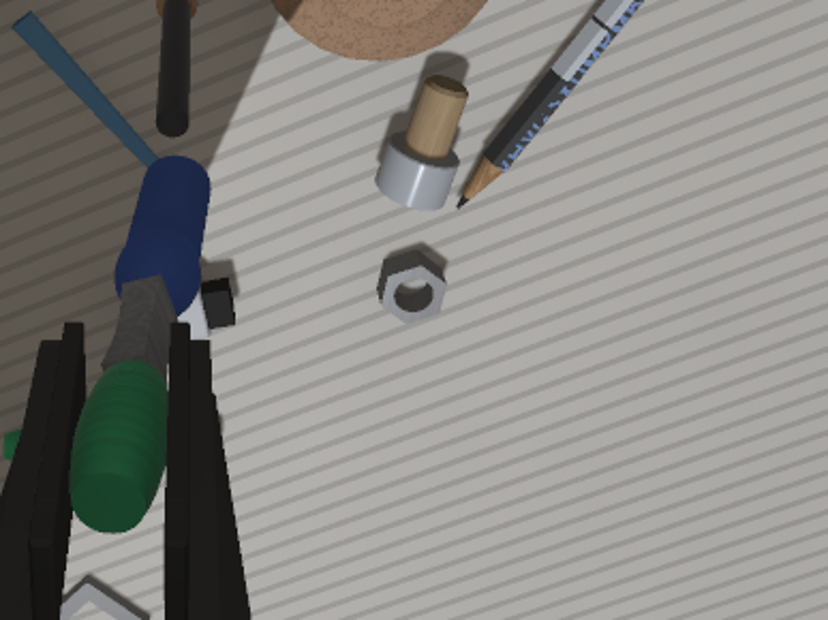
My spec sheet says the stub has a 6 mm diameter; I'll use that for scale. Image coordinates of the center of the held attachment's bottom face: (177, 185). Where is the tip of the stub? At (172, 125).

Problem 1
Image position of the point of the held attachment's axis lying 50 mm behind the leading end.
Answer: (136, 375)

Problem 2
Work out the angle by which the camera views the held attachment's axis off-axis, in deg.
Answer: 29°

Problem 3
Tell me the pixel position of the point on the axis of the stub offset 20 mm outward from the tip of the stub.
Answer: (170, 180)

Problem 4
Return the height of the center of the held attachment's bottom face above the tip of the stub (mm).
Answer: 16.8 mm

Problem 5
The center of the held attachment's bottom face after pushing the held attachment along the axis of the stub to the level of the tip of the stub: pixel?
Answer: (178, 139)

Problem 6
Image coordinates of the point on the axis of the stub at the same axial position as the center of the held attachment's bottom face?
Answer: (170, 170)

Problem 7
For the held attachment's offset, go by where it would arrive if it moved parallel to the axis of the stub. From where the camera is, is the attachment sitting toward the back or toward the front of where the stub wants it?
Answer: back

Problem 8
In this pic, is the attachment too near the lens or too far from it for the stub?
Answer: Too far

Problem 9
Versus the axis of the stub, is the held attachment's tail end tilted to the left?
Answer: yes

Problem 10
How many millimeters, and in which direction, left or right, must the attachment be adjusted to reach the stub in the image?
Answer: 1.1 mm, left

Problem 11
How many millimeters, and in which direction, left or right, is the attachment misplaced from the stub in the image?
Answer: 1.1 mm, right

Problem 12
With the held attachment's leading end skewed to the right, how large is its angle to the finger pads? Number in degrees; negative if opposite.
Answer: 5
